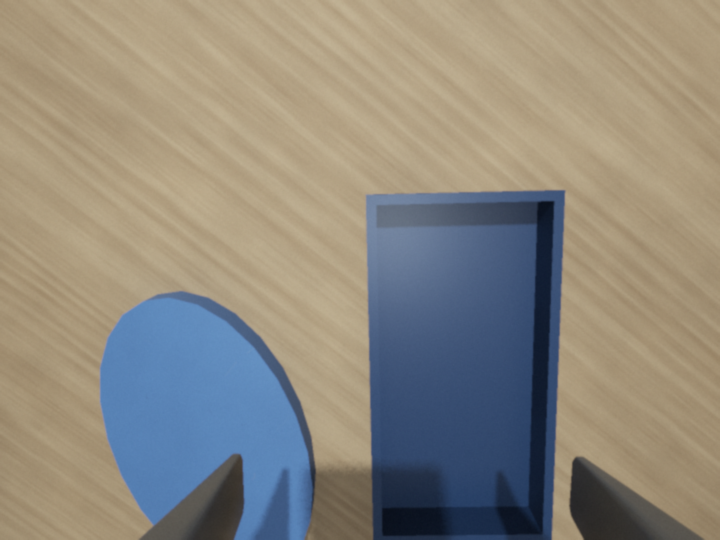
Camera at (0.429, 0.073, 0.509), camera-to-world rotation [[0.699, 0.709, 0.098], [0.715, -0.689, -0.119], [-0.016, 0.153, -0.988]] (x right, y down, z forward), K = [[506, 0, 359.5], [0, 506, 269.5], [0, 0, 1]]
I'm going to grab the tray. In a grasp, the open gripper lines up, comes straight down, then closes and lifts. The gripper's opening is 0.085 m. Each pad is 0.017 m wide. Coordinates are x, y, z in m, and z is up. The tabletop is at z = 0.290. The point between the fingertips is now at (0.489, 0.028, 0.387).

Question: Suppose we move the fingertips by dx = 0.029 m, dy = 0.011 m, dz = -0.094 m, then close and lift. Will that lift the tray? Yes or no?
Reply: Yes
